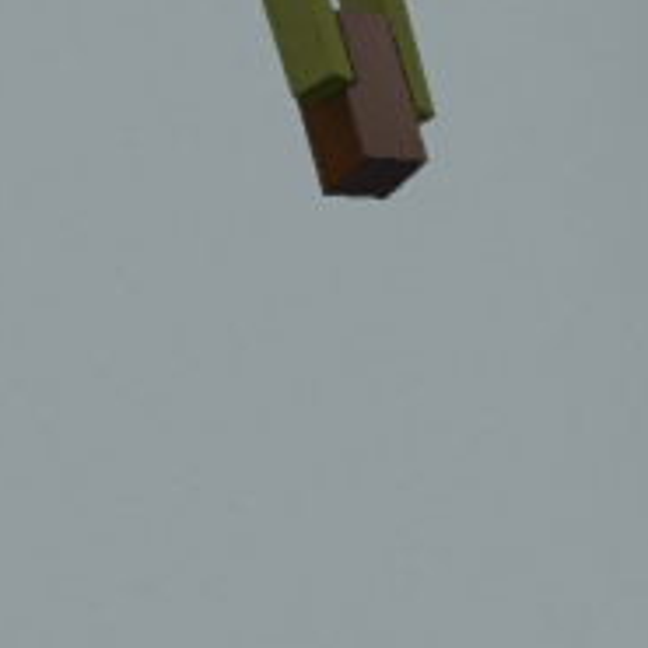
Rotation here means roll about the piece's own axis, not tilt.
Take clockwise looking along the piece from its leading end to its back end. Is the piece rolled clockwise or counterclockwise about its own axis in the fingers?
counterclockwise
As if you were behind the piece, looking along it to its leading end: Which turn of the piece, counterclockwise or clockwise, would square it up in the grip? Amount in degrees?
counterclockwise, 20 degrees
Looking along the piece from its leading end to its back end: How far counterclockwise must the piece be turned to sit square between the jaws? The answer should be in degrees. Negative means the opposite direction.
-20
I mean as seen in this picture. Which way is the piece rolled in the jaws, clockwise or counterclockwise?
counterclockwise
